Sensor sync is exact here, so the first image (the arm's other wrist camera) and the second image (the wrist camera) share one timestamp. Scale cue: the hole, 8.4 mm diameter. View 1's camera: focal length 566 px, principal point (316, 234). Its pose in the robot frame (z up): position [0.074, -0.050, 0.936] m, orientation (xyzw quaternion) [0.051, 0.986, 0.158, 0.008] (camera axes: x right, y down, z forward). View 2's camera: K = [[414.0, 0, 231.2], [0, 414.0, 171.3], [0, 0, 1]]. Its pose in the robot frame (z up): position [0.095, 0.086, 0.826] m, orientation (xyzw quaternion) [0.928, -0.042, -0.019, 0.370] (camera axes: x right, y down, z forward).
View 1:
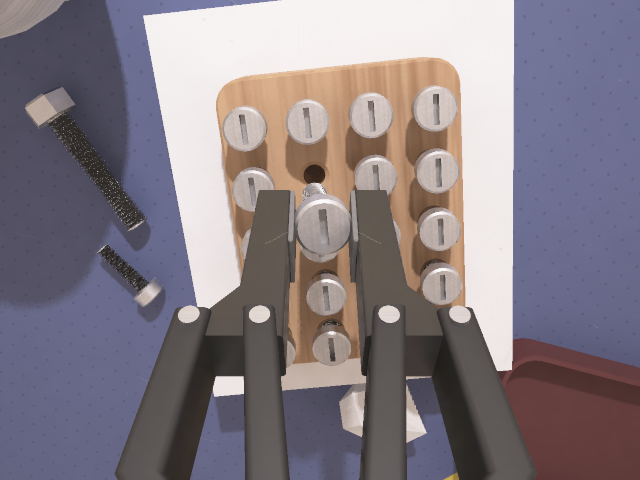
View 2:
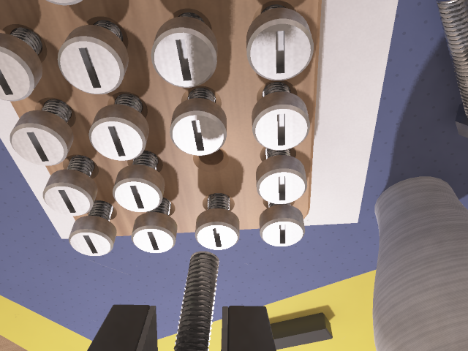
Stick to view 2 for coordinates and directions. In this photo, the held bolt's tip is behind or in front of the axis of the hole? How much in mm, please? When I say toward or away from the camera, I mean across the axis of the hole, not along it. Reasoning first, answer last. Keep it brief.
View 2: tip at (204, 259), hole at (210, 159)
View 1: tip at (314, 194), hole at (314, 176)
Let g be the gap along the axis, d the offset away from view 2's camera, and s the offset to the right in view 2
s ≈ 0.0 mm
In view 2 it looks 26.8 mm out along the axis: 0.67 g + 0.75 d = 26.8
In view 1 it looks 5.7 mm out along the axis: 0.21 g - 0.98 d - 0.05 s = 5.7
Solving: g = 37.5 mm, d = 2.2 mm
Answer: Behind, 2.2 mm
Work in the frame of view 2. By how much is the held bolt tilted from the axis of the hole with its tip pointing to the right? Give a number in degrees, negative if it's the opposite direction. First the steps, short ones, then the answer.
Tip at (204, 259)
20 mm back along its center line: (194, 331)
If it were straight, that would be at (200, 331)
The difference has a component of 6.4 px to the left
At about 4.3 px/mm, that's 6.4 / 4.3 = 1.5 mm
Its rear end leans asin(1.5 / 20) = 4° that way, so its tip points to the right
Answer: 4
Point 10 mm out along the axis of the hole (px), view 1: (314, 182)
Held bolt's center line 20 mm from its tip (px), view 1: (319, 211)
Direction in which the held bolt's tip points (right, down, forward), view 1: [-0.07, -0.31, 0.95]
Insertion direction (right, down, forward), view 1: [0.00, -0.31, 0.95]
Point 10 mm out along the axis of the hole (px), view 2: (209, 180)
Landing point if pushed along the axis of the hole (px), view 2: (210, 164)
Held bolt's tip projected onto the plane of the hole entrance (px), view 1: (314, 170)
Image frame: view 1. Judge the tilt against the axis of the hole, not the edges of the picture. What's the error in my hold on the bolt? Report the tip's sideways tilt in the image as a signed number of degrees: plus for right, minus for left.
-4°
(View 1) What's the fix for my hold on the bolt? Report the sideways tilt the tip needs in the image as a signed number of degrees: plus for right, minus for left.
4°
